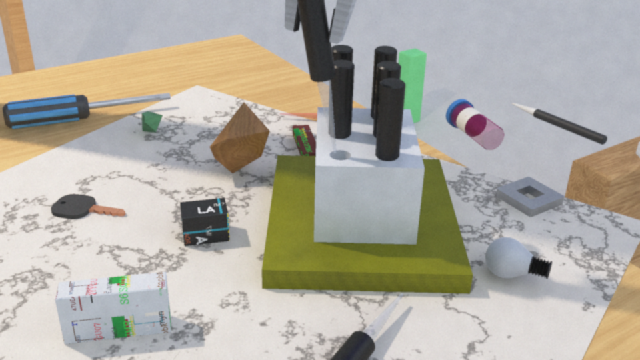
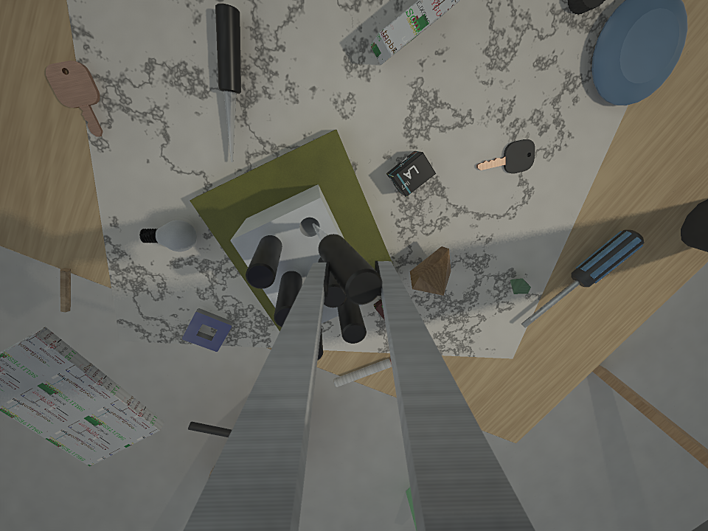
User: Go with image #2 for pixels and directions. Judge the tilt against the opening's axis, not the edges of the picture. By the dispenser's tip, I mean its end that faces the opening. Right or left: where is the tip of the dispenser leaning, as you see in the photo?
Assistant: left

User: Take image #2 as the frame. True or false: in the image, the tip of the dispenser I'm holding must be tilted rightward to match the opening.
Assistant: True

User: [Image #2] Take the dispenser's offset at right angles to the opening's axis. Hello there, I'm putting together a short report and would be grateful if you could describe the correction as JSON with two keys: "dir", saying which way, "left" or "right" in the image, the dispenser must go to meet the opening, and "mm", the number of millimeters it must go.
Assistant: {"dir": "left", "mm": 2.5}

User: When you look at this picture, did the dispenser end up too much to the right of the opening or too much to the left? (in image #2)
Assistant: right

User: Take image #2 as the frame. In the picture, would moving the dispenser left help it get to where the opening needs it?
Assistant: Yes

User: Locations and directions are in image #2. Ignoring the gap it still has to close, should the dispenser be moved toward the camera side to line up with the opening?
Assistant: No

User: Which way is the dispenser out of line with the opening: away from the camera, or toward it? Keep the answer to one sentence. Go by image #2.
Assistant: It is out of line toward the camera.

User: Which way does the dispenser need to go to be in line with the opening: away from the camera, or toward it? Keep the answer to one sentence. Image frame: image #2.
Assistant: It needs to go away from the camera.
